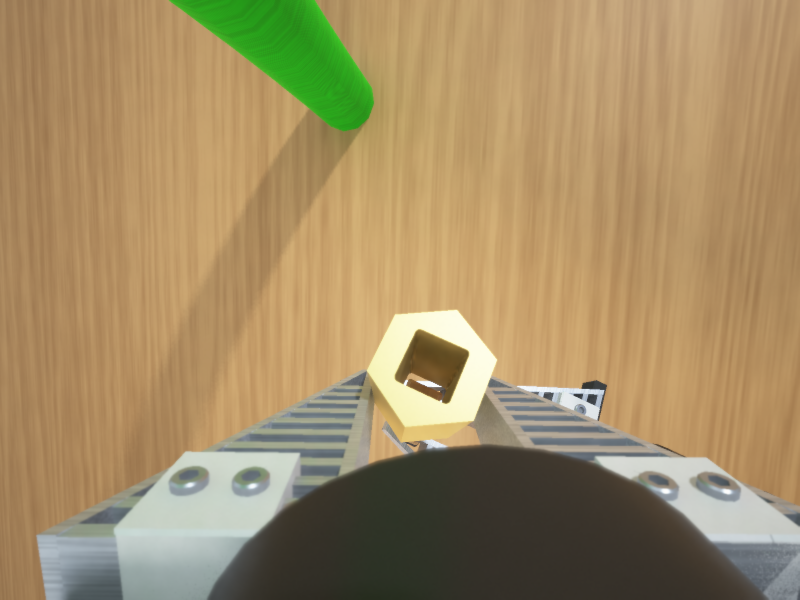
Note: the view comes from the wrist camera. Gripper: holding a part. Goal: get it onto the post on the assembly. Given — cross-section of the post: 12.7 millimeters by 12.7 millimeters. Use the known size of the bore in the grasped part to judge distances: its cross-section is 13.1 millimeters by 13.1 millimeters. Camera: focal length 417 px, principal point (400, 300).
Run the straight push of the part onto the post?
Yes. It's lined up and straight, so slide it straight on.
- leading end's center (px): (419, 399)
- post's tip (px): (418, 402)
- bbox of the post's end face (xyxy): [397, 381, 439, 424]
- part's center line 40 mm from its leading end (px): (430, 369)
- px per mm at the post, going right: 3.0
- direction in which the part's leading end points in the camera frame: [-0.02, 0.39, 0.92]
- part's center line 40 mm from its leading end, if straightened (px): (430, 370)
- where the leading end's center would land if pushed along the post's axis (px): (418, 402)
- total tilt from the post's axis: 0°
